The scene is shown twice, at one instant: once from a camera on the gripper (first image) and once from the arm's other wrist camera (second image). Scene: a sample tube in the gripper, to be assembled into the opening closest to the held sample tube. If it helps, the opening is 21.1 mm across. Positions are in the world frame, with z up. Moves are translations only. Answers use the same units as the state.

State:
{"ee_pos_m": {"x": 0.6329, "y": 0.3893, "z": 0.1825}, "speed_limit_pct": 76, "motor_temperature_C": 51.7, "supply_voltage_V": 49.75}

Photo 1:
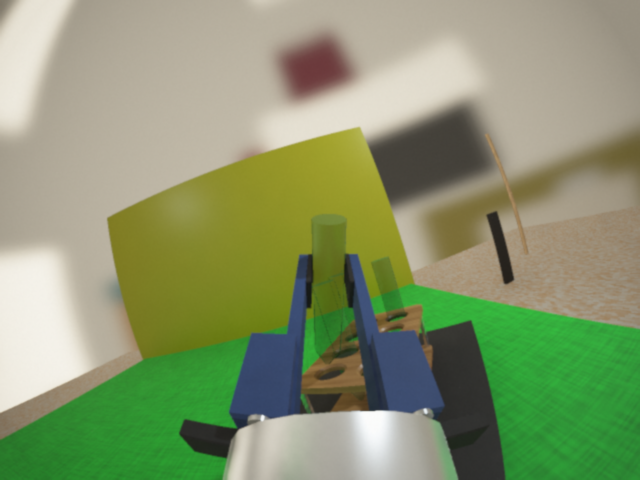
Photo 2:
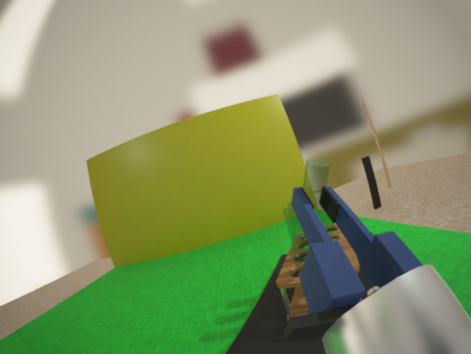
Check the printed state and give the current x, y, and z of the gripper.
{"x": 0.6329, "y": 0.3893, "z": 0.1825}
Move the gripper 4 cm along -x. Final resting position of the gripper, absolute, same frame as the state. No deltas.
{"x": 0.5929, "y": 0.3893, "z": 0.1825}
